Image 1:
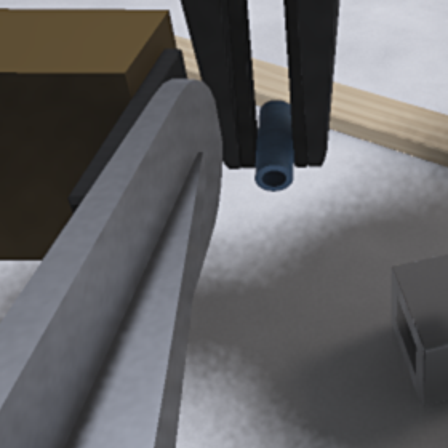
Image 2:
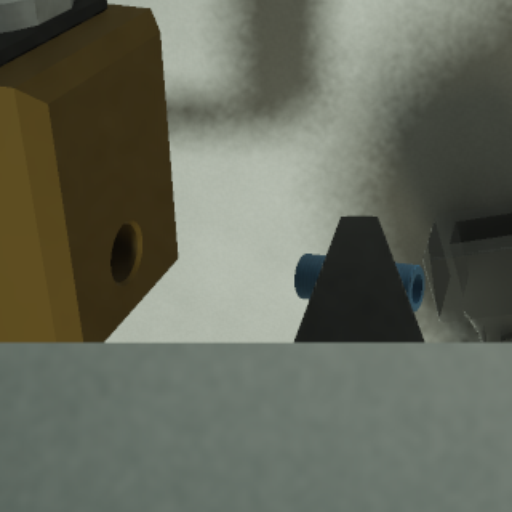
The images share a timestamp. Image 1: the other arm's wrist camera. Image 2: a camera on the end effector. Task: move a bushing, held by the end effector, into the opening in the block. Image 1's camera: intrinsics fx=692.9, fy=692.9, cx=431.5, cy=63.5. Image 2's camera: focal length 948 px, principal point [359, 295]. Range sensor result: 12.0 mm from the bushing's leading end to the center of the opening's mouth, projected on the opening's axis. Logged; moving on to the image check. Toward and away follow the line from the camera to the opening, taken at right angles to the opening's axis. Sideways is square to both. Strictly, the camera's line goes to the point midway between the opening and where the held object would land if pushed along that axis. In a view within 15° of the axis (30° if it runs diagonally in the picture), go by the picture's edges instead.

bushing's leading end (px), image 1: [274, 178]
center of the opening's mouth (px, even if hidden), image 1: [120, 89]
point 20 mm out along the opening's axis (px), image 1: [169, 18]
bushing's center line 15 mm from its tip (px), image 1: [276, 116]
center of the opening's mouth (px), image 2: [127, 253]
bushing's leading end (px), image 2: [304, 276]
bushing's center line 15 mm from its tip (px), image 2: [408, 288]
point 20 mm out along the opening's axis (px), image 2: [302, 284]
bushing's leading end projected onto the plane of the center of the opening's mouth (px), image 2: [222, 261]
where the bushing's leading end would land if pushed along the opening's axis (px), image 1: [259, 232]
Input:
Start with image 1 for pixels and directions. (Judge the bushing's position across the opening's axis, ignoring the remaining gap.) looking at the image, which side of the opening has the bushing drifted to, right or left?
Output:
right
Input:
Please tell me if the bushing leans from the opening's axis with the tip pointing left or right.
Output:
right
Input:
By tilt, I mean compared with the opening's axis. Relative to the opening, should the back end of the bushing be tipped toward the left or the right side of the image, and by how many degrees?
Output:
Toward the right side, 11 degrees
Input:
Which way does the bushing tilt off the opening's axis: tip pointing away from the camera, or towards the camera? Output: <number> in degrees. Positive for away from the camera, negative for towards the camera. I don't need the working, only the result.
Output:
3
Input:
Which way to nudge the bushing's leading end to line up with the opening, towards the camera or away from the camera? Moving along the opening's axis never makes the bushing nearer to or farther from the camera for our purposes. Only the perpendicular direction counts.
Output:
towards
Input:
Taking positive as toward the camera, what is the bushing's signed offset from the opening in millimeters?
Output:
-15.6 mm
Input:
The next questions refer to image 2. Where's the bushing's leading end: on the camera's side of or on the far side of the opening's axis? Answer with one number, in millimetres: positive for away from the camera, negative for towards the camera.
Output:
29.1
